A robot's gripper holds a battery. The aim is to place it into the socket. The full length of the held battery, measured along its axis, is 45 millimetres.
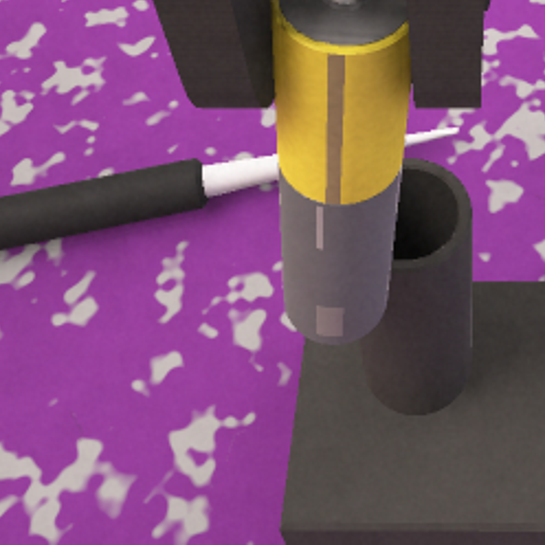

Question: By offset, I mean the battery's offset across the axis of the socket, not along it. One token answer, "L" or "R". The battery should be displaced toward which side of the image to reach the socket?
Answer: R
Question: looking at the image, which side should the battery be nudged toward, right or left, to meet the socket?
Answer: right
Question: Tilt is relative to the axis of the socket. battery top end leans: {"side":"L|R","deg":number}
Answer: {"side":"R","deg":6}
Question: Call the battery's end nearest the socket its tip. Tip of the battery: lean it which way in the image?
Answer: Right
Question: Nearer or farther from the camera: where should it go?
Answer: farther
